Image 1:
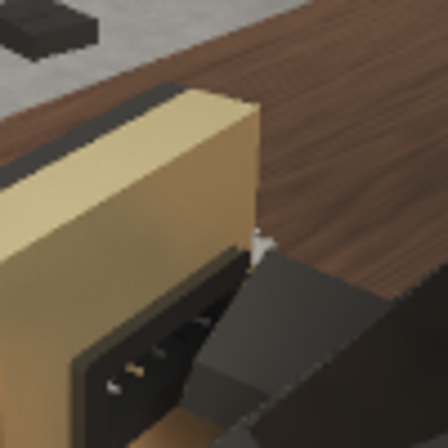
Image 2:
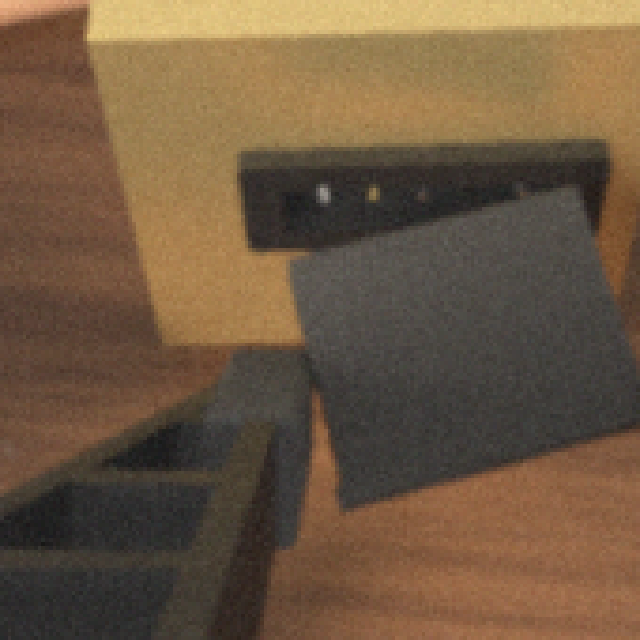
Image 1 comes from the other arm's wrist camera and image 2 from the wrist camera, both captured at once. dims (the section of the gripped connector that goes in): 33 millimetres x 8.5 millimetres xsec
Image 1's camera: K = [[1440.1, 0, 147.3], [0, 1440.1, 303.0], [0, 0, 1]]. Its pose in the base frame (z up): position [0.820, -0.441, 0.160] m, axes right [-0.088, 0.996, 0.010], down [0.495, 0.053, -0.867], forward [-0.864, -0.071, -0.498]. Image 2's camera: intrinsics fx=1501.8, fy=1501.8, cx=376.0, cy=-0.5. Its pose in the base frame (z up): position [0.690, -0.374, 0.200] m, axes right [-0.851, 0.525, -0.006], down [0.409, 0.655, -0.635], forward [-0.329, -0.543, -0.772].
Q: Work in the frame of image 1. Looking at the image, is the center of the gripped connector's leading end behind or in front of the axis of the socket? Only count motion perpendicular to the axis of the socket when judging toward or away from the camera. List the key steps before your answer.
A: Image 1: leading end at (224, 322), socket at (172, 358)
Image 2: leading end at (430, 231), socket at (423, 207)
Let g be the gap along the axis, d the offset away from image 1's camera, and s the offset downward in image 1
s ≈ -7.5 mm
In image 1 it looks 5.2 mm out along the axis: 0.89 g + 0.47 d + 0.01 s = 5.2
In image 2 it looks 0.6 mm across the axis (right is positive): 0.78 d - 0.62 s = 0.6
Solving: g = 8.7 mm, d = -5.2 mm
Answer: In front

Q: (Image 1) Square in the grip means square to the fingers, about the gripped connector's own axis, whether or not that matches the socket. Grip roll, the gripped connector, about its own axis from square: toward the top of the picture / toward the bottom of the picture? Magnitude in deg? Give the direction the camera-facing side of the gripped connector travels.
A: Up, 3°

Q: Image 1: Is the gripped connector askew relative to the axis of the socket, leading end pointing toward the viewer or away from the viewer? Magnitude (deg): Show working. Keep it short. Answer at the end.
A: If it were straight, the gripped connector would be seen about 64° from end-on
It's seen about 83° from end-on
Its tail end leans 83 - 64 = 19° away from the viewer, so its leading end points toward the viewer
Answer: Toward, 19°

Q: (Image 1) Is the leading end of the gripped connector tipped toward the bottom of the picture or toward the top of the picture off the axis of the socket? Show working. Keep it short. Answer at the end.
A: Leading end at (224, 322)
10 mm back along its center line: (287, 350)
If it were straight, that would be at (284, 344)
The difference has a component of 4.8 px toward the bottom of the picture
At about 7.02 px/mm, that's 4.8 / 7.02 = 0.7 mm
Its tail end leans asin(0.7 / 10) = 4° that way, so its leading end points toward the top of the picture
Answer: Up

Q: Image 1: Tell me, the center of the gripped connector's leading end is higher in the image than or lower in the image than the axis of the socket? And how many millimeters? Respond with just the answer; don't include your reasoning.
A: Higher, 7.5 mm

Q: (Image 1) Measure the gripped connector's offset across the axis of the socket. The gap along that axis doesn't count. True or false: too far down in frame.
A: False

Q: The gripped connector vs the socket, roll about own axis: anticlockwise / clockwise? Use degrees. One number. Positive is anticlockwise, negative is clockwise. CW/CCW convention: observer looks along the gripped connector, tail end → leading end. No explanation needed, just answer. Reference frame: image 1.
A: 0
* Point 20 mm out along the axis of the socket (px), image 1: (287, 401)
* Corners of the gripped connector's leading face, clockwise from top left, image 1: (266, 247), (251, 291), (177, 406), (193, 359)
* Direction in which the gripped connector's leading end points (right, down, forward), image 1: [-0.90, -0.40, 0.17]
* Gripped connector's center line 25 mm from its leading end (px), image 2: (496, 455)
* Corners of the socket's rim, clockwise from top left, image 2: (282, 192), (566, 183), (559, 222), (286, 231)
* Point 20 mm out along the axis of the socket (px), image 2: (433, 361)
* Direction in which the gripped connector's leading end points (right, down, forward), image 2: [-0.27, -0.88, 0.40]
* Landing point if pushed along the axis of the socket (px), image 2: (426, 165)
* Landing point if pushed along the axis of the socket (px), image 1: (174, 305)

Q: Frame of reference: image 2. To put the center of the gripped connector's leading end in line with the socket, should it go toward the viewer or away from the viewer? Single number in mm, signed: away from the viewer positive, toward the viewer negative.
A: +9.1

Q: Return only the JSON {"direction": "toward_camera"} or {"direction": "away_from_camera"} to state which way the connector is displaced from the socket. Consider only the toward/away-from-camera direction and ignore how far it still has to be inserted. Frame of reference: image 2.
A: {"direction": "toward_camera"}
